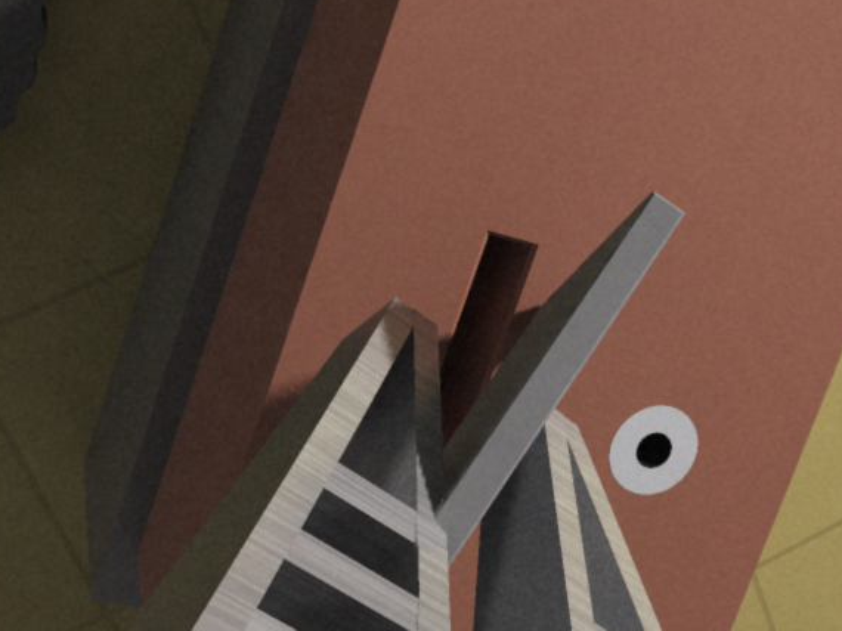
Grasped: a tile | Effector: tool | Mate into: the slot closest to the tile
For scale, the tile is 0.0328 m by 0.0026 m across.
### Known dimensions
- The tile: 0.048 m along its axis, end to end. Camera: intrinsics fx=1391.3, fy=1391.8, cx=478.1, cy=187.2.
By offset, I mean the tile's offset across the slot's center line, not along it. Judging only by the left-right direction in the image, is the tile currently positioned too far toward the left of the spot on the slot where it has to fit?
Yes
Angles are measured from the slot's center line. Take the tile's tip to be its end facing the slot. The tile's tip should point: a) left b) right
a
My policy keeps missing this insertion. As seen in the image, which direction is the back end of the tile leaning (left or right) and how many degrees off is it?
Left, 9 degrees
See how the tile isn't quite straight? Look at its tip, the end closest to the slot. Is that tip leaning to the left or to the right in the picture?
Right
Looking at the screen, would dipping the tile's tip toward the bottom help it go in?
No
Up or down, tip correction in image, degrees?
Up 29°
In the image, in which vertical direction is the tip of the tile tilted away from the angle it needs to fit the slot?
Down
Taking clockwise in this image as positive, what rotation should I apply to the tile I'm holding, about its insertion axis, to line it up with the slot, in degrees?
-20°
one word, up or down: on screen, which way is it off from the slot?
down
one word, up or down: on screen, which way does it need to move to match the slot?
up
